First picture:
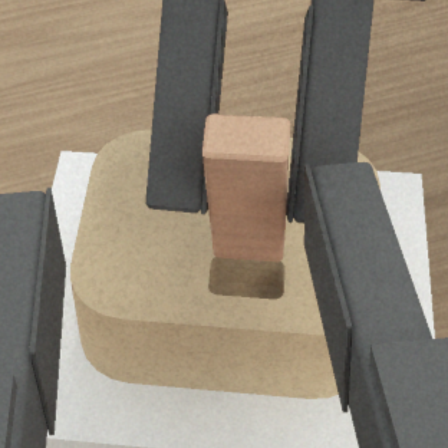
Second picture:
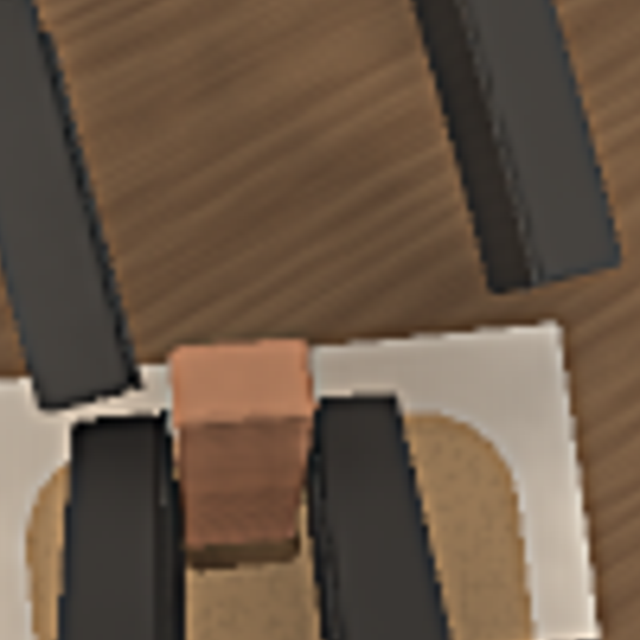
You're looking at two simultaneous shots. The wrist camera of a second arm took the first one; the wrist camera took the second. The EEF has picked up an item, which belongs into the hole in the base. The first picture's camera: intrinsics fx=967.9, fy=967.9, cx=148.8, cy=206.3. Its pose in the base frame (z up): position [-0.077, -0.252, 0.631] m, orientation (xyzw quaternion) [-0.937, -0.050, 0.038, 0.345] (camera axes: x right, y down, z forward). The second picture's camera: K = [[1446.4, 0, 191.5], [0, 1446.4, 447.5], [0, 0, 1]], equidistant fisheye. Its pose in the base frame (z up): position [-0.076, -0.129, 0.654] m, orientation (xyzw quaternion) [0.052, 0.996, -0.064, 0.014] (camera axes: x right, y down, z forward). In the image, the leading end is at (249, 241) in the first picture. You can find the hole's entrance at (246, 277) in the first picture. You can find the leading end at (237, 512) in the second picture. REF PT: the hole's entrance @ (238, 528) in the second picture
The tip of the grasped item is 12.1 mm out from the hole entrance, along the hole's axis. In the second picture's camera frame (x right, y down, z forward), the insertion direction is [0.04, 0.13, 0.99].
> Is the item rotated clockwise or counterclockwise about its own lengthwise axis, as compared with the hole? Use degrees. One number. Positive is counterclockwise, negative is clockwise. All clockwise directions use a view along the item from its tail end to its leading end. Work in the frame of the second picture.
-1

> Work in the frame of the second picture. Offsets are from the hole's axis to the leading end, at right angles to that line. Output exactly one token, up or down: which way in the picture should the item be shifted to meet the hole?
down

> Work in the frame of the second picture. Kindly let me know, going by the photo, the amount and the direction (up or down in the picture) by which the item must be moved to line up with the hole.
Down, 1.0 mm

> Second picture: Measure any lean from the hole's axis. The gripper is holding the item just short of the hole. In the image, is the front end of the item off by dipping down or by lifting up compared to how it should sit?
down

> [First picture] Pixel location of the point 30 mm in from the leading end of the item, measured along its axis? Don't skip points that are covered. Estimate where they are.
(247, 159)

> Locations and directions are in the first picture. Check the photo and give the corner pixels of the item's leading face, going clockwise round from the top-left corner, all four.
(219, 224), (282, 228), (279, 260), (216, 255)

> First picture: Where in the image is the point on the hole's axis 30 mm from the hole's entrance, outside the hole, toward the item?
(254, 170)

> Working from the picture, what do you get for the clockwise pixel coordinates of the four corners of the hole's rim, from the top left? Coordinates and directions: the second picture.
(175, 496), (293, 483), (302, 560), (183, 573)

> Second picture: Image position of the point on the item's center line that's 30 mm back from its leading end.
(240, 408)

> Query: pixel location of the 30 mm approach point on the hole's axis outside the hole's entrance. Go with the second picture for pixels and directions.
(238, 506)

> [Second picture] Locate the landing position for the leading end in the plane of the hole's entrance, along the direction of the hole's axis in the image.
(237, 520)

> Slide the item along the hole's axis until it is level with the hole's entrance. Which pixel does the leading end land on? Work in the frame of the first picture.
(246, 281)
